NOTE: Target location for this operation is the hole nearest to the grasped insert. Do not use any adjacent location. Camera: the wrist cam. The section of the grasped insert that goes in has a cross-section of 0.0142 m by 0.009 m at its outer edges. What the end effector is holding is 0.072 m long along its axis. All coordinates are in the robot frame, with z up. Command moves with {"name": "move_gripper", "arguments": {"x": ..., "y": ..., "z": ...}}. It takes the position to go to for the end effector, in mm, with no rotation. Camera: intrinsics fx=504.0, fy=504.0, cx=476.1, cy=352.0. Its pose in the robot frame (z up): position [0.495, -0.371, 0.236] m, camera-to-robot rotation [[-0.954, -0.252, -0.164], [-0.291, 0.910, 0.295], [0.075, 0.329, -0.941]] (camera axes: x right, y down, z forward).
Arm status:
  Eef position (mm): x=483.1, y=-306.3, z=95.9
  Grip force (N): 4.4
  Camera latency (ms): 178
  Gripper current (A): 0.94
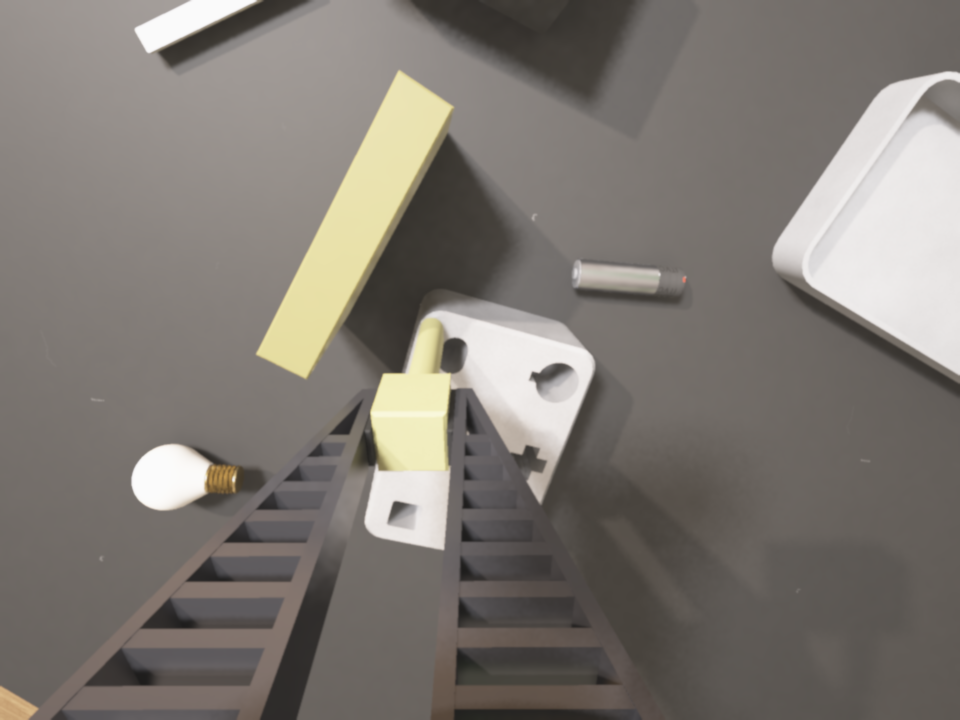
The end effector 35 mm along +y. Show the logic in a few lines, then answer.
Now at x=483.1, y=-306.3, z=95.9
Move by x=0.0, y=35.0, z=0.0
x: 483.1 + 0.0 = 483.1
y: -306.3 + 35.0 = -271.3
z: 95.9 + 0.0 = 95.9
=> {"name": "move_gripper", "arguments": {"x": 483.1, "y": -271.3, "z": 95.9}}
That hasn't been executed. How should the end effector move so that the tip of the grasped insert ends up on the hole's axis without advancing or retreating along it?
{"name": "move_gripper", "arguments": {"x": 472.3, "y": -299.2, "z": 95.9}}
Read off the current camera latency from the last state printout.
178 ms
